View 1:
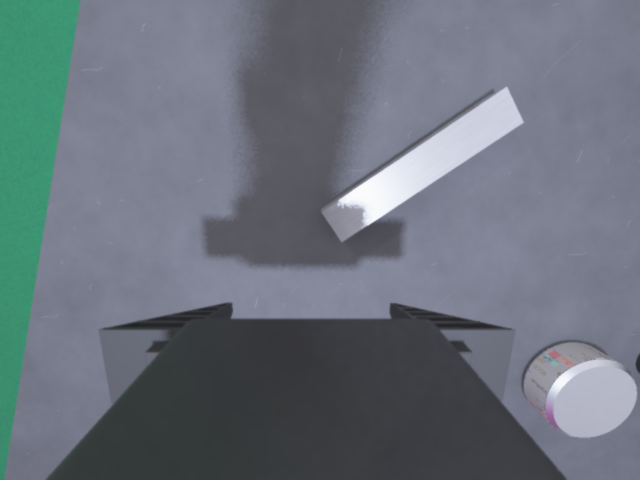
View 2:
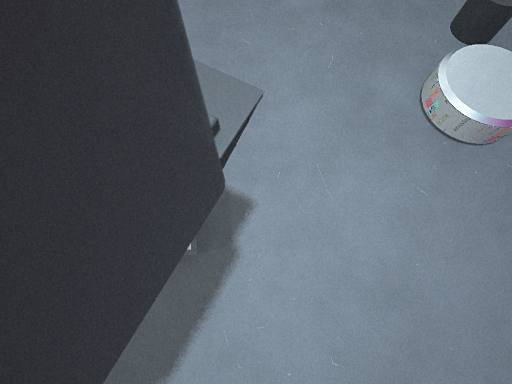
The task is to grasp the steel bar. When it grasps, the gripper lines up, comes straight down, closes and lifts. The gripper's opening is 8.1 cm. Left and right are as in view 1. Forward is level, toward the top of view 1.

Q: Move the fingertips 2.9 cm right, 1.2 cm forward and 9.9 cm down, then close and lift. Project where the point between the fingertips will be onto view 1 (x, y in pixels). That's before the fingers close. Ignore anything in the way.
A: (345, 242)

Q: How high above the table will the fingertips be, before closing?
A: 1.1 cm

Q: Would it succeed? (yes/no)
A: no
